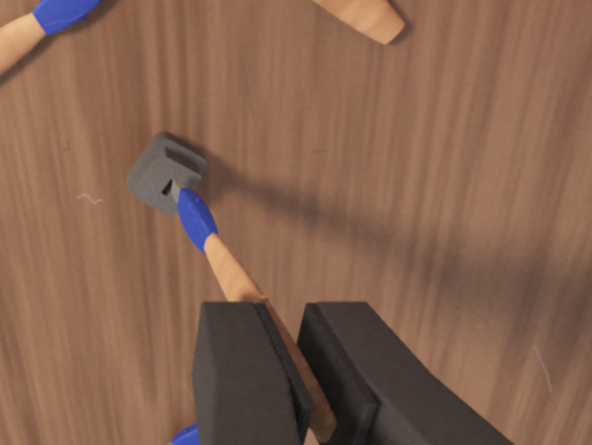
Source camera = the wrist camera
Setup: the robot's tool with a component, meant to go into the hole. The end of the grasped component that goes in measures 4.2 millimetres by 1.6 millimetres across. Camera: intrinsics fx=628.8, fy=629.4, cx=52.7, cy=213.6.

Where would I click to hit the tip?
(174, 185)
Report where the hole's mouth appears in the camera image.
(168, 187)
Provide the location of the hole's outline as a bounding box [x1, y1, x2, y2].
[160, 179, 177, 196]
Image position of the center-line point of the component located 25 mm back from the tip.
(219, 257)
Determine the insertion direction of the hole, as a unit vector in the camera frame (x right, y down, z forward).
[0.06, -0.51, 0.86]
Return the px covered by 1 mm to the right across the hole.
4.2
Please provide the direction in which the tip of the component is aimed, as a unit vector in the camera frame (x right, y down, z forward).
[-0.22, -0.62, 0.75]
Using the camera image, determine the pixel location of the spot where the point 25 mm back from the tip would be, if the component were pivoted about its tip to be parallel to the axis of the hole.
(188, 244)
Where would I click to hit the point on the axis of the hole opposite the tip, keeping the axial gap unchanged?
(170, 194)
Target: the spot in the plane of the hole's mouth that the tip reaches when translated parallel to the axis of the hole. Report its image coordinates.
(173, 178)
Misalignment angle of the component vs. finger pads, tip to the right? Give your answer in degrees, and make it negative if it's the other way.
-13
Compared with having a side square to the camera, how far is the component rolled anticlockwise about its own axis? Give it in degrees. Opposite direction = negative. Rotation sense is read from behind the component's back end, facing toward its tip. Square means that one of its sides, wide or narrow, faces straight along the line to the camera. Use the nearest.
-32
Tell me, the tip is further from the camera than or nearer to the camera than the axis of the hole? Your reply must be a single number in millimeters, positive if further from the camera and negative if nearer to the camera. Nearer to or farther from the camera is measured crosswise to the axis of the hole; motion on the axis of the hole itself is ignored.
-2
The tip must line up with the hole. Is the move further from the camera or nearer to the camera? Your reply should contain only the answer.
Further
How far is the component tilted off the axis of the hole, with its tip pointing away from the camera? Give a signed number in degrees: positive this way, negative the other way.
-13
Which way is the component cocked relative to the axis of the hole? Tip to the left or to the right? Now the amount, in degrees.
Left, 13 deg
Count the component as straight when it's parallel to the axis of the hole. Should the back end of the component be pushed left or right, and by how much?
Left, 13°
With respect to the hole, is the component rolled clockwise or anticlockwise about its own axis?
Anticlockwise
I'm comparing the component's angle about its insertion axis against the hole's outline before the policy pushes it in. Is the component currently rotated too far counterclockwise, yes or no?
Yes.
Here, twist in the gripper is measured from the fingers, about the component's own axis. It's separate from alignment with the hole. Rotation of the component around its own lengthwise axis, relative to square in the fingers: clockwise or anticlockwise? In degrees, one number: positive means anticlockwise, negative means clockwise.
-1
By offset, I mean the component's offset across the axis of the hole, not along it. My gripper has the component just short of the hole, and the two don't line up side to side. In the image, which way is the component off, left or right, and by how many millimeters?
Right, 1 mm
